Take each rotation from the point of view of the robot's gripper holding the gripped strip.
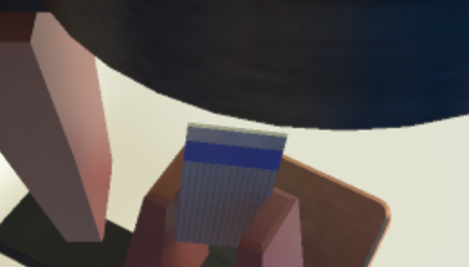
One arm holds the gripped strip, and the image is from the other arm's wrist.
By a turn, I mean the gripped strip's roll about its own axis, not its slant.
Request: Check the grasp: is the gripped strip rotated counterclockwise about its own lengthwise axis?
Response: no

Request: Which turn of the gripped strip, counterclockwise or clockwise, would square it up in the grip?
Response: counterclockwise
